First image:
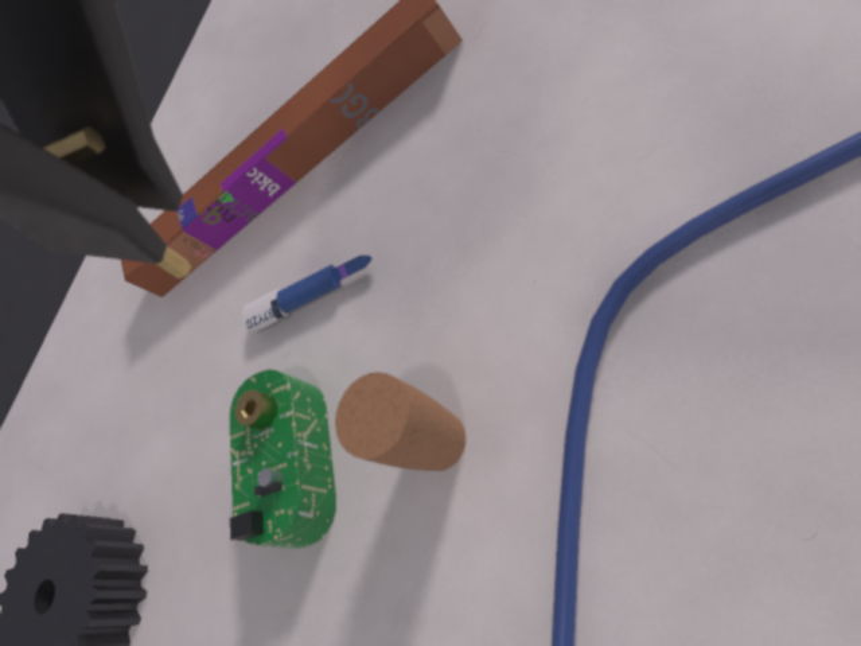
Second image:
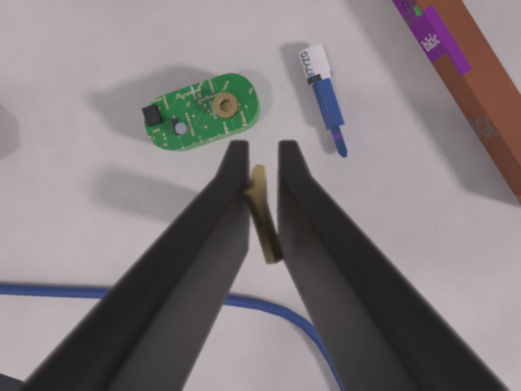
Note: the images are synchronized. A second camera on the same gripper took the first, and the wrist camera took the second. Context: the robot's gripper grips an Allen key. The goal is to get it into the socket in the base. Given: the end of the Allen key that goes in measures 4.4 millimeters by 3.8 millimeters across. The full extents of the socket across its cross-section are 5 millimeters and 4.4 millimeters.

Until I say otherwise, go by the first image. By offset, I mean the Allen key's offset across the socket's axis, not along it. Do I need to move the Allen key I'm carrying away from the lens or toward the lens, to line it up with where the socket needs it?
I need to move it away from the lens.
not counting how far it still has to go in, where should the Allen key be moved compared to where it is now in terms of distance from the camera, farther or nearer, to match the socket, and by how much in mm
farther, 19.6 mm
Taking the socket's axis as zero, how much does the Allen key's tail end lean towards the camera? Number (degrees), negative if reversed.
+7
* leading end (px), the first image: (183, 270)
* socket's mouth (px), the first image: (248, 407)
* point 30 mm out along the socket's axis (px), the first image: (164, 380)
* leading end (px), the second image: (259, 170)
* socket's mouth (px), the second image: (225, 105)
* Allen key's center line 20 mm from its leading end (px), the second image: (258, 183)
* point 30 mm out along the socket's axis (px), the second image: (212, 92)
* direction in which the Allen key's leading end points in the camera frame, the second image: [0.00, -0.21, 0.98]
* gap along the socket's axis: 51.8 mm
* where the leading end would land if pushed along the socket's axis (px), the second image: (267, 168)
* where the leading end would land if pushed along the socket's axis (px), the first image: (331, 343)
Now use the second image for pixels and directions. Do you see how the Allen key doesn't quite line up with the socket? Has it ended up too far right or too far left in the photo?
It's ended up too far right.
